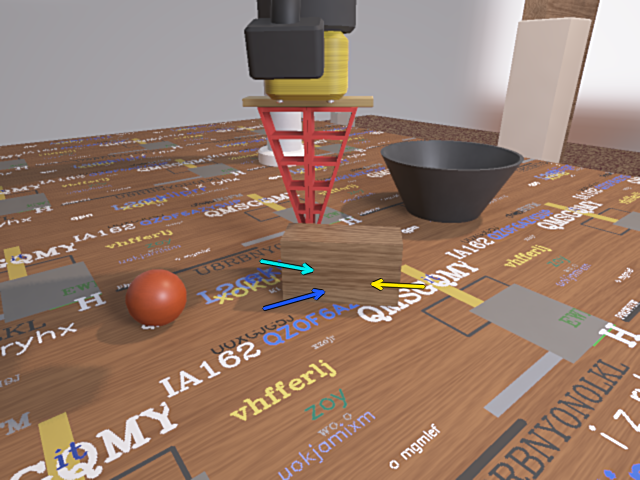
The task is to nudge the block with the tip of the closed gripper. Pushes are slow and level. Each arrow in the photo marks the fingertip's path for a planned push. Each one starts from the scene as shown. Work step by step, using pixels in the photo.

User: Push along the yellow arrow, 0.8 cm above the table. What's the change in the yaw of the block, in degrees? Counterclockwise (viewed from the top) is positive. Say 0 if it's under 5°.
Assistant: Center of mass: (341, 263)
Path: (423, 286) to (373, 284)
The line of the push goes through the center of mass.
That leaves almost no lever to turn it.
Answer: 0

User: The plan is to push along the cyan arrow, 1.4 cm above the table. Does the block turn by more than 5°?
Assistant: Center of mass: (341, 263)
Path: (261, 261) to (311, 270)
The line of the push goes through the center of mass.
That leaves almost no lever to turn it.
Answer: No
